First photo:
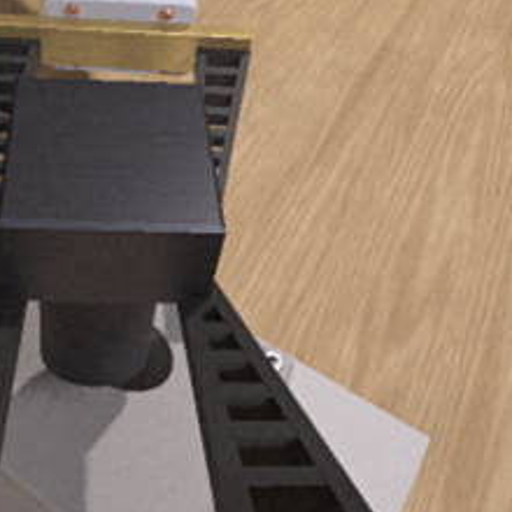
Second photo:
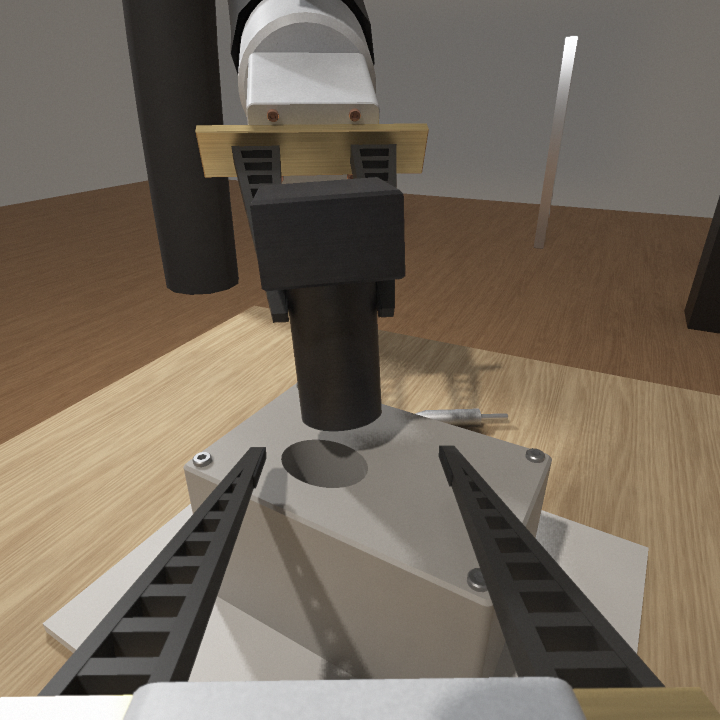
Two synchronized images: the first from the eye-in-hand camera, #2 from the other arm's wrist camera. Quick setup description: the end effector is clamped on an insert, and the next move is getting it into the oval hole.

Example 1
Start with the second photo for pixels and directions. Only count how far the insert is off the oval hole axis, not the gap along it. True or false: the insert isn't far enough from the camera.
False
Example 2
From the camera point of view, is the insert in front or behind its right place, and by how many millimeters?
Behind, 9.7 mm
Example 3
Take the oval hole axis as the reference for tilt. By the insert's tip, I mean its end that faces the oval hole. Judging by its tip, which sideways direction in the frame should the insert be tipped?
Left
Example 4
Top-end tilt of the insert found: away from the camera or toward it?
The top end is tilted 3° away from the camera.
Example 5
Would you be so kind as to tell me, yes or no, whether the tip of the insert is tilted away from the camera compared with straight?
No
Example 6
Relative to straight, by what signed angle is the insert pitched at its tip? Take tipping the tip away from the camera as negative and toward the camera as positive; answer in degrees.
+3°
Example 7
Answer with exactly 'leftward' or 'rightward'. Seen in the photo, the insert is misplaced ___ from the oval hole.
rightward
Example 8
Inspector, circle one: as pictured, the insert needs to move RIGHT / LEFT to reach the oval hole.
Left
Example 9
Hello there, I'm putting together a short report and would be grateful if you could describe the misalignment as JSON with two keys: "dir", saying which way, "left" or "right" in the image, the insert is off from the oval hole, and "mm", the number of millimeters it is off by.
{"dir": "right", "mm": 6.9}
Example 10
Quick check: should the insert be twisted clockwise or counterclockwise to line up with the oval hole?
clockwise
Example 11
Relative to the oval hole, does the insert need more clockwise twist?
Yes.
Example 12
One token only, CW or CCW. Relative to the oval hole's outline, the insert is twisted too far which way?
CCW
